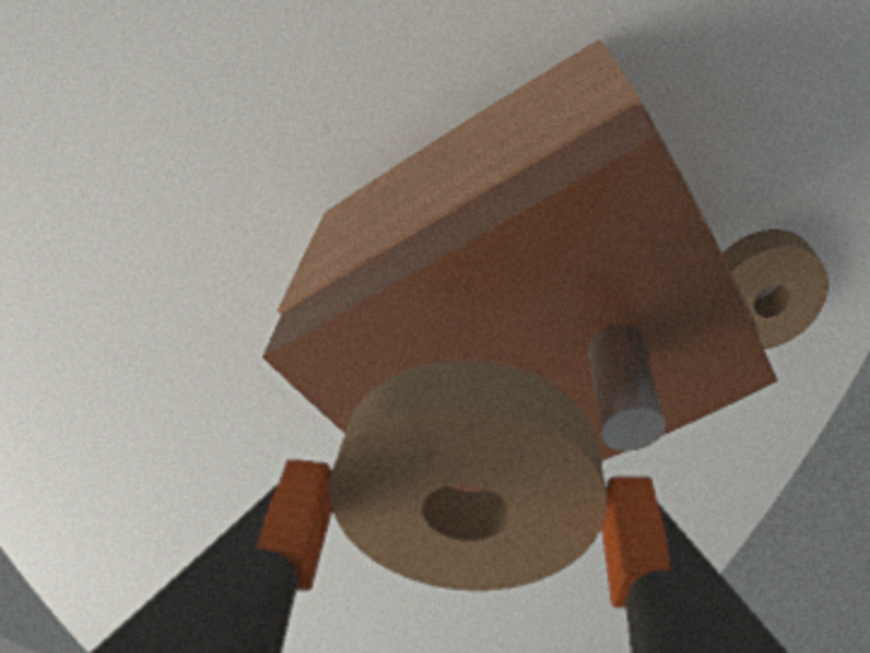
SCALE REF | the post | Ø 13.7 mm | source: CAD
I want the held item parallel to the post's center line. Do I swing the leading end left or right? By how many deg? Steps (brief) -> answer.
Leading end at [471, 464]
10 mm back along its center line: [467, 502]
If it were straight, that would be at [468, 506]
The difference has a component of 0.5 px left
At about 5.6 px/mm, that's 0.5 / 5.6 = 0.1 mm
Its rear end leans asin(0.1 / 10) = 1° that way, so its leading end points right
Final answer: left, 1 degree
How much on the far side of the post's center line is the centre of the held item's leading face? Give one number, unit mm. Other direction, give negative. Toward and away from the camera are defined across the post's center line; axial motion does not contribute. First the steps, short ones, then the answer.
Leading end at [471, 464], post at [633, 430]
Gap along the axis ≈ 11.9 mm
Pushed straight on, it lands at [473, 418]
Its miss has a component of 26.0 px to the near side
Scale that way ≈ 3.22 px/mm
Offset = 26.0 / 3.22 = 8.1 mm
Final answer: -8.1
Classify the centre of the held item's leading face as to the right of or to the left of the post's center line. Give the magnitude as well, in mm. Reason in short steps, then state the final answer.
Leading end at [471, 464], post at [633, 430]
Gap along the axis ≈ 11.9 mm
Pushed straight on, it lands at [473, 418]
Its miss has a component of 159.6 px left
Scale that way ≈ 4.89 px/mm
Offset = 159.6 / 4.89 = 32.6 mm
Final answer: left, 32.6 mm
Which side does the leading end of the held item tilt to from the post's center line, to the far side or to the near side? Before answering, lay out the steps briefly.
Leading end at [471, 464]
10 mm back along its center line: [467, 502]
If it were straight, that would be at [468, 506]
The difference has a component of 4.2 px to the near side
At about 3.24 px/mm, that's 4.2 / 3.24 = 1.3 mm
Its rear end leans asin(1.3 / 10) = 7° that way, so its leading end points to the far side
Final answer: far side
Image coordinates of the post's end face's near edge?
[634, 408]
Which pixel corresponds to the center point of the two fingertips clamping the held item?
[467, 492]
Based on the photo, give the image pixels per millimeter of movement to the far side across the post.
3.1
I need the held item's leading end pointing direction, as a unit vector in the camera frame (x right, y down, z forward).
[0.08, -0.39, 0.92]
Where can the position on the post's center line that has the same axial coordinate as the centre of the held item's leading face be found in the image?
[642, 474]
